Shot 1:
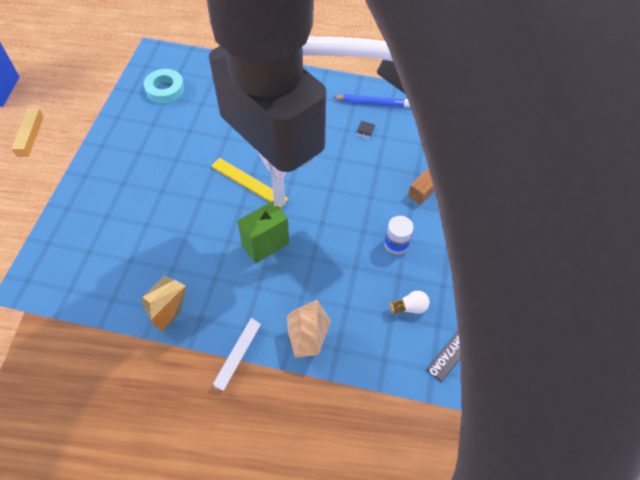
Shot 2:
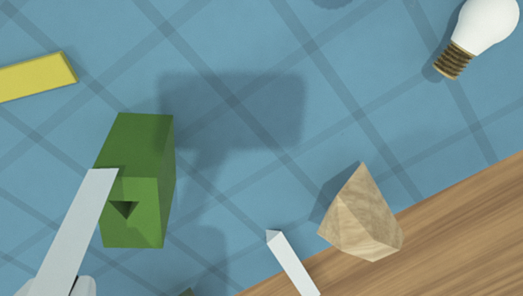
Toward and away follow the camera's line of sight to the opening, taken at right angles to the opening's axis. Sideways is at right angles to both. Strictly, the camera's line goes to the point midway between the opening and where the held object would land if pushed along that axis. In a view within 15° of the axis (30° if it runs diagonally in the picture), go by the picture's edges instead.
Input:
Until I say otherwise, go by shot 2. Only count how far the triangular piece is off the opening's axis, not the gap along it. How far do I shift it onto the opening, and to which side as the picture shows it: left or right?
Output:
12 mm to the right
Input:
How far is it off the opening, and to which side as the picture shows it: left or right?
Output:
12 mm to the left
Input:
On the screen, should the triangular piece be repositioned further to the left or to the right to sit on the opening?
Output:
It should be repositioned further to the right.
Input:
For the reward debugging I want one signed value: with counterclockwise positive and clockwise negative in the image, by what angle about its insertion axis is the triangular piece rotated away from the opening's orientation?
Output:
5°
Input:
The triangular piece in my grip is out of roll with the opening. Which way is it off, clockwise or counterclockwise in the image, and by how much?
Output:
Counterclockwise, by 5°.
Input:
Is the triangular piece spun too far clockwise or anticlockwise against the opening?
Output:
anticlockwise
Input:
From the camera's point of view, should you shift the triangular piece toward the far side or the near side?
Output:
The far side
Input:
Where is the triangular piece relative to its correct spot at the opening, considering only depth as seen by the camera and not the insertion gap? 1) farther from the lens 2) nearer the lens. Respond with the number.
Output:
2
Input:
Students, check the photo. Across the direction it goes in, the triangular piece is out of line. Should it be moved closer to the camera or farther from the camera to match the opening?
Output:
Farther
